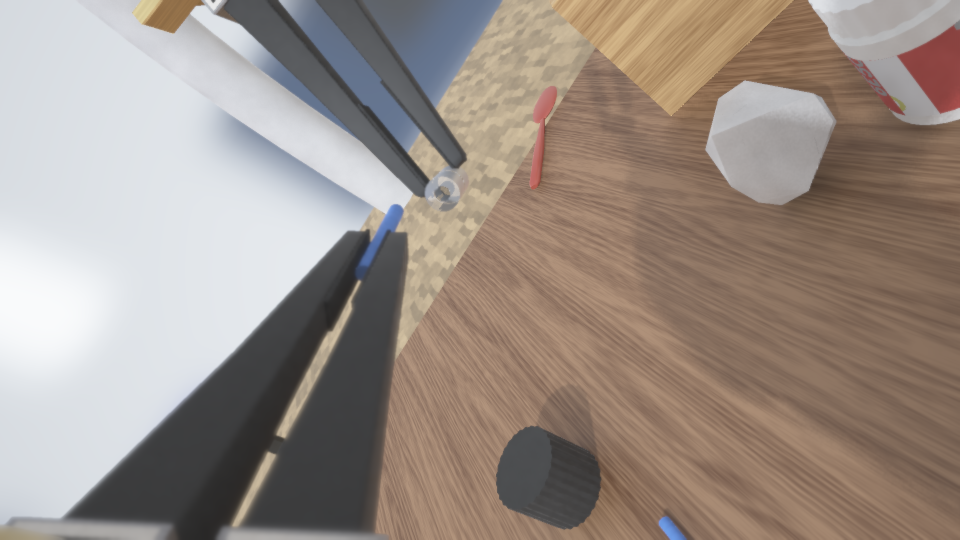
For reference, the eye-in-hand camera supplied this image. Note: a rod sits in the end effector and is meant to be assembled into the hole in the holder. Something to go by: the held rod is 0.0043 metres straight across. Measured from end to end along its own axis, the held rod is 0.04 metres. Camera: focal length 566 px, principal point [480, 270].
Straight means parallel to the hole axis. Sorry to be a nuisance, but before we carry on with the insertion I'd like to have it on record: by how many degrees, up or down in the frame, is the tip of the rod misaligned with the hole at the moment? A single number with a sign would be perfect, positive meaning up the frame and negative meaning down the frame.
+8°

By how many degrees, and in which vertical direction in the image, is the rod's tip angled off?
8° up

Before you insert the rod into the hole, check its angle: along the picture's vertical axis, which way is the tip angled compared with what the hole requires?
Up

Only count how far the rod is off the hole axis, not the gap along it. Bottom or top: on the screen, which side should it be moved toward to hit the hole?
top

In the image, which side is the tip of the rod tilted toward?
Left

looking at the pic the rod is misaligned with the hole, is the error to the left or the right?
to the left

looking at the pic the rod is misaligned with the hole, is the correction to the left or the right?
to the right
